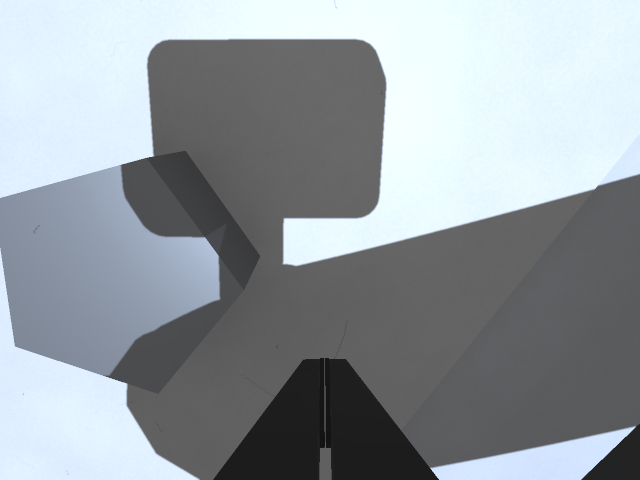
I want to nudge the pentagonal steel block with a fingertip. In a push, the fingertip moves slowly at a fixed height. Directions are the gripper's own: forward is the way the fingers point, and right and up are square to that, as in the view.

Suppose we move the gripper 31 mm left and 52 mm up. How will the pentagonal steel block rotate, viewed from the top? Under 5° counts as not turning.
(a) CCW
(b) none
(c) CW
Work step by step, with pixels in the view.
The push goes from (324, 365) to (195, 176).
In the view, it goes mostly up.
The center of mass is at (136, 264).
The push's line passes right of the center of mass.
Pushing up, right of the center of mass, turns it counterclockwise.
Answer: a

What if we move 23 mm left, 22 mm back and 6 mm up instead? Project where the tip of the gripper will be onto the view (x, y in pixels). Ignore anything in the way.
(218, 395)

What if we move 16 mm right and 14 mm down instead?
(380, 408)

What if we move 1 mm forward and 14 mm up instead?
(324, 317)

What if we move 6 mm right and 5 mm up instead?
(347, 350)

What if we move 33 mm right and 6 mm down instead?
(443, 383)

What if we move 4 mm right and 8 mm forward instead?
(339, 350)
